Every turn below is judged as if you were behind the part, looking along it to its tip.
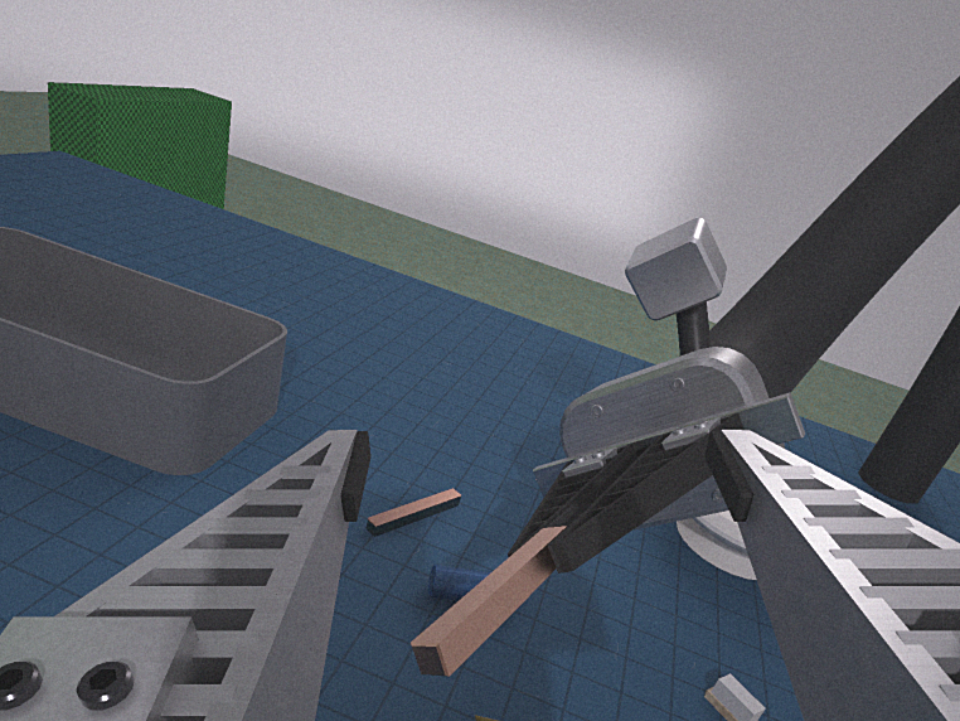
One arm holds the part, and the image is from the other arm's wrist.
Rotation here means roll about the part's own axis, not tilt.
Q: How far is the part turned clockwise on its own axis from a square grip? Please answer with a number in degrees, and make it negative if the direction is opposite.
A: -7
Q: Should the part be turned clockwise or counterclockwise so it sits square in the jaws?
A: Clockwise
